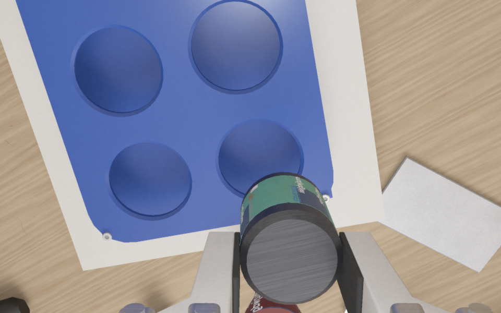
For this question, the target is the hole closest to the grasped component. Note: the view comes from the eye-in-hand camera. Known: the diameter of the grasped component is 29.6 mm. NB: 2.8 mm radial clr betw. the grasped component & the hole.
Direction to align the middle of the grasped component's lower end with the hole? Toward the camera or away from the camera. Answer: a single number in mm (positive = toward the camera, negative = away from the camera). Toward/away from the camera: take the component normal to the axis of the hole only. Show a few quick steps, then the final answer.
Leading end at (282,210), hole at (259,161)
Gap along the axis ≈ 43.0 mm
Pushed straight in, it lands at (279,165)
Its miss has a component of 4.5 px away from the camera
Scale that way ≈ 2.2 px/mm
Offset = 4.5 / 2.2 = 2.0 mm
Answer: 2.0
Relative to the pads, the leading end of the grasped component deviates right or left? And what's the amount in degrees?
0°
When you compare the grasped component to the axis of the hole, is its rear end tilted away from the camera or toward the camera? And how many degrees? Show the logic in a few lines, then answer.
If it were straight, the grasped component would be seen about 26° from end-on
It's seen about 22° from end-on
Its rear end leans 26 - 22 = 4° toward the camera, so its leading end points away from the camera
Answer: 4° toward
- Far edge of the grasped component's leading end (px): (283,244)
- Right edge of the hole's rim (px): (301,160)
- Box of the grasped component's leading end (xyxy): [246, 176, 319, 243]
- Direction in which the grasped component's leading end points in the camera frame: [-0.01, -0.26, 0.96]
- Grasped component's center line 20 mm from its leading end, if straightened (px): (284,238)
